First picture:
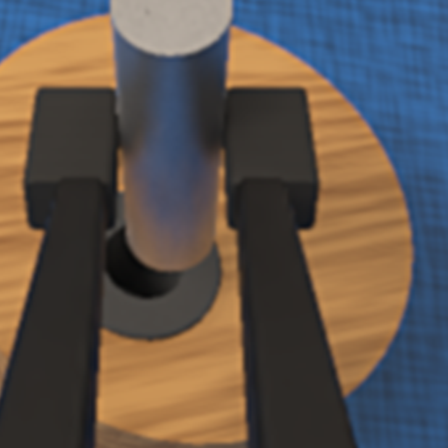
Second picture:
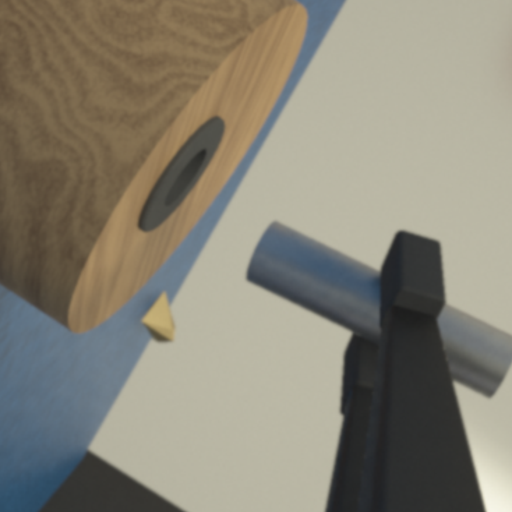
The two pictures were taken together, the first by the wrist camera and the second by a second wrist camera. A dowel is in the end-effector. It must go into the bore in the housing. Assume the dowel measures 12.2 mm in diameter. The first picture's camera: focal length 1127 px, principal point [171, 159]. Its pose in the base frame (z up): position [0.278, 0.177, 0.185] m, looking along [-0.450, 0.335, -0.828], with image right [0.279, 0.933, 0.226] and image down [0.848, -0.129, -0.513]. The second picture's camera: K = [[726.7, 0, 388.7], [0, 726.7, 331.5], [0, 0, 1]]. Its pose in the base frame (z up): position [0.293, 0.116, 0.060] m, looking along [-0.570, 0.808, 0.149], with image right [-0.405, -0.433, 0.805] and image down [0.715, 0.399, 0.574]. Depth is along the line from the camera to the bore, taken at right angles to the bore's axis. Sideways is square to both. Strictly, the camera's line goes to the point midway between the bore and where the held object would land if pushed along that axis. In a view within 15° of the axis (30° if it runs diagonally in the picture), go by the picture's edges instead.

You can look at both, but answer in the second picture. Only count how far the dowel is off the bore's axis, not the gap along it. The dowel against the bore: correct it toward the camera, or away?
away

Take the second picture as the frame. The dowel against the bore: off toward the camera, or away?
toward the camera

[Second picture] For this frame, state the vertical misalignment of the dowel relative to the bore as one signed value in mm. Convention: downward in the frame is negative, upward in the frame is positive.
-2.9 mm

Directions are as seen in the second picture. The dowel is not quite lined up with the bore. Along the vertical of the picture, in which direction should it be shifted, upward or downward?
Upward

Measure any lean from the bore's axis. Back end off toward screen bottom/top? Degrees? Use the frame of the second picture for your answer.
Toward screen top, 10°

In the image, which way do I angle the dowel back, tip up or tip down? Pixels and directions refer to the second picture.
Tip up

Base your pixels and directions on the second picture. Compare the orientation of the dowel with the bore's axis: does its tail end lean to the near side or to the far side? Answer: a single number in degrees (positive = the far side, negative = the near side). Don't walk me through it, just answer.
-9

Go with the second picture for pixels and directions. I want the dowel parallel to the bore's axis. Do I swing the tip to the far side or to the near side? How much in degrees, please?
9° to the near side
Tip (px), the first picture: [171, 230]
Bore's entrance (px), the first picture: [143, 260]
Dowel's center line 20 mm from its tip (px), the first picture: [171, 154]
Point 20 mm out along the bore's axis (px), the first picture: [173, 196]
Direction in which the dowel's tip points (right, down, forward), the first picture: [0.00, 0.51, 0.86]
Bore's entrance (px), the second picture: [186, 177]
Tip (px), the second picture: [262, 251]
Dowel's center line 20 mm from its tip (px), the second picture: [361, 299]
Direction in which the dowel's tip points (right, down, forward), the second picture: [-0.90, -0.44, 0.01]
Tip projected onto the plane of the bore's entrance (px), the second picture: [173, 188]
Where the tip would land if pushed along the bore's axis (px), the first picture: [142, 288]

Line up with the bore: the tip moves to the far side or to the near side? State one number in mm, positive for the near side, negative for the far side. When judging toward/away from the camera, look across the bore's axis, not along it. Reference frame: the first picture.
-4.4

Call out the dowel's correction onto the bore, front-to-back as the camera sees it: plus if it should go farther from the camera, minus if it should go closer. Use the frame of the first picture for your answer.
+4.4 mm
